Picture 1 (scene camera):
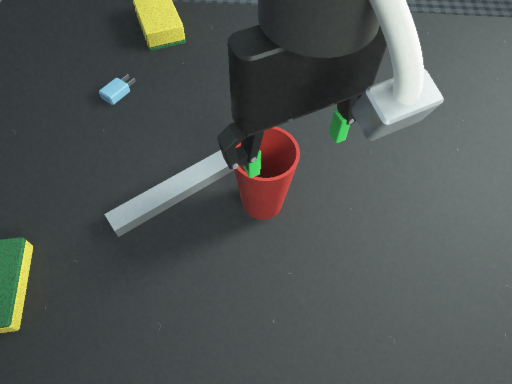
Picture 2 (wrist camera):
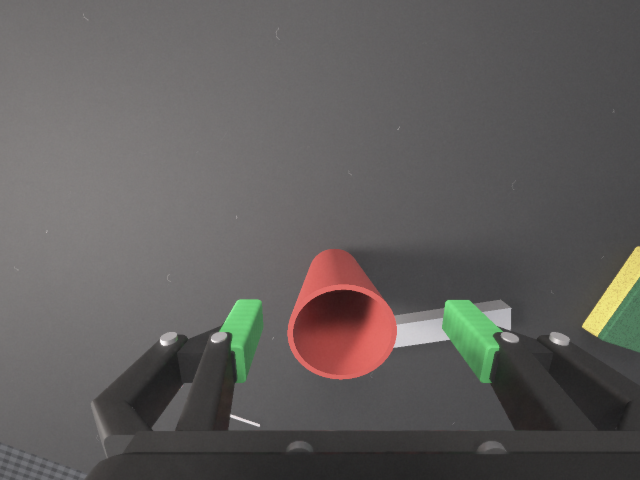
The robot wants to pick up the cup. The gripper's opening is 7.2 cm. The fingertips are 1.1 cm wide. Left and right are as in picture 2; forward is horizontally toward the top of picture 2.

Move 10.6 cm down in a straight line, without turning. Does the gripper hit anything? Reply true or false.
false
